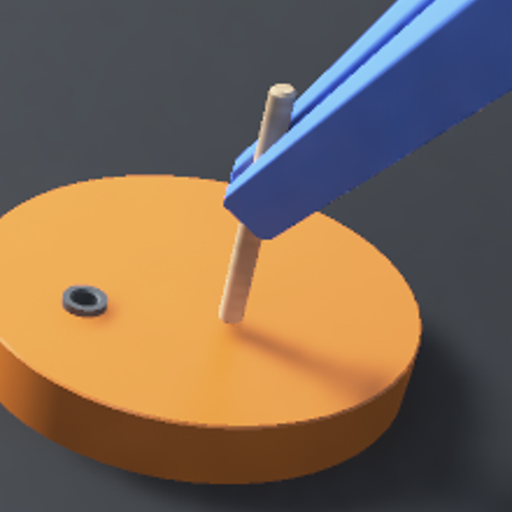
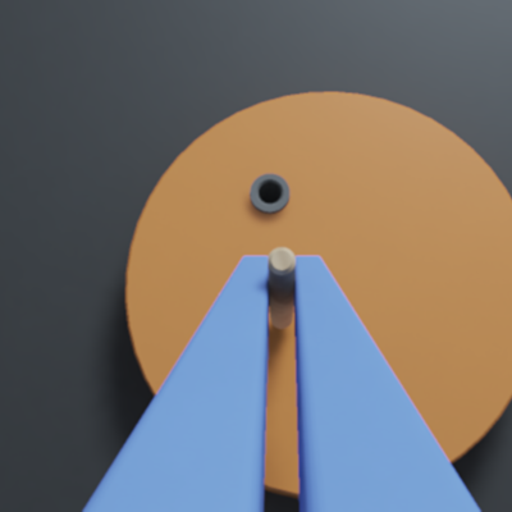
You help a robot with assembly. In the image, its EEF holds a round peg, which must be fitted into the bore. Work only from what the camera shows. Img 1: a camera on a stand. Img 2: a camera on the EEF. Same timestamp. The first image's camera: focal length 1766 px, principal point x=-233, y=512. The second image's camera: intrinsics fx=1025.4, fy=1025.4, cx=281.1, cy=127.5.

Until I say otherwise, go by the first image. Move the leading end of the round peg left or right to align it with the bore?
Left
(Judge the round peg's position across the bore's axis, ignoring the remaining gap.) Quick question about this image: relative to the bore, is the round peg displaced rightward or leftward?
It's displaced rightward.
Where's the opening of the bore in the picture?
x=85, y=297
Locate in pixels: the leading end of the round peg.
x=230, y=319
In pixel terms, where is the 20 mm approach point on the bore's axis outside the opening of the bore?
x=100, y=203
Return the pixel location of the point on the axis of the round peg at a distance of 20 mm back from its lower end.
x=252, y=225
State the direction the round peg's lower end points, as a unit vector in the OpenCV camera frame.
[-0.02, 0.75, 0.66]
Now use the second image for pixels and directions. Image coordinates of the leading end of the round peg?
x=281, y=318
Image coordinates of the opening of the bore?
x=269, y=192
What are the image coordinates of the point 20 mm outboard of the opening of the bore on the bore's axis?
x=268, y=159
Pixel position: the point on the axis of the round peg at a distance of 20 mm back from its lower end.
x=281, y=296
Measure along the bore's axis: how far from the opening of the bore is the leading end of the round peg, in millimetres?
0.1 mm
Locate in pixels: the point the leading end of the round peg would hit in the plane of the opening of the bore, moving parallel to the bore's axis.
x=281, y=318
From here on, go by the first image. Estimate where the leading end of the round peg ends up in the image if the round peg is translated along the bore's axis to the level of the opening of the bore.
x=229, y=320
